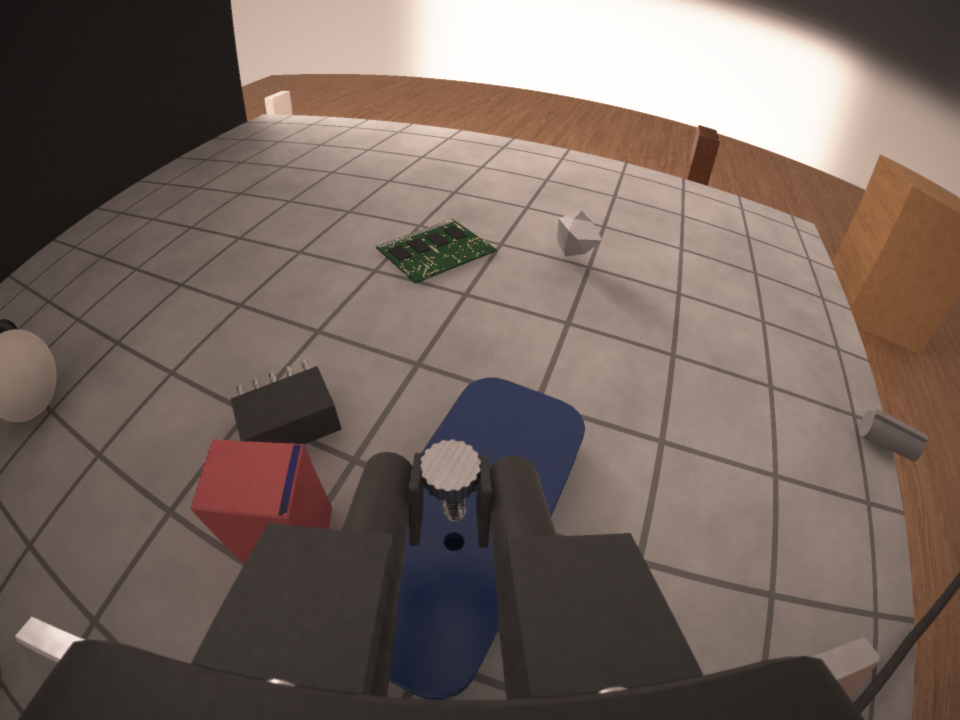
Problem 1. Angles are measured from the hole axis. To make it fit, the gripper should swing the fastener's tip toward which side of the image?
Left
